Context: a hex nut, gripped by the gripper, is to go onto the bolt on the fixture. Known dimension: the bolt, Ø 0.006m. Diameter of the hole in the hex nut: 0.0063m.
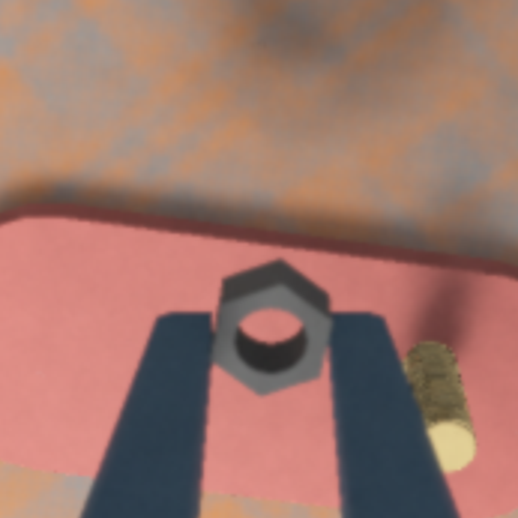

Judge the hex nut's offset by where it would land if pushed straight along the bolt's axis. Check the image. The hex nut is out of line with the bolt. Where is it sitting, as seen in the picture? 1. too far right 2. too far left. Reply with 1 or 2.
2
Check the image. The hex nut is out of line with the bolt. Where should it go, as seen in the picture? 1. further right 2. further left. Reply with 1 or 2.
1
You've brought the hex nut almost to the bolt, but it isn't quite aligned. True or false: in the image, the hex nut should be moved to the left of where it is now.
False
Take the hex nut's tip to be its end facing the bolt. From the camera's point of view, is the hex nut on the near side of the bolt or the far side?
The near side.
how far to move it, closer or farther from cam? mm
farther, 18.5 mm
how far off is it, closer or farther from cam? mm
closer, 18.5 mm
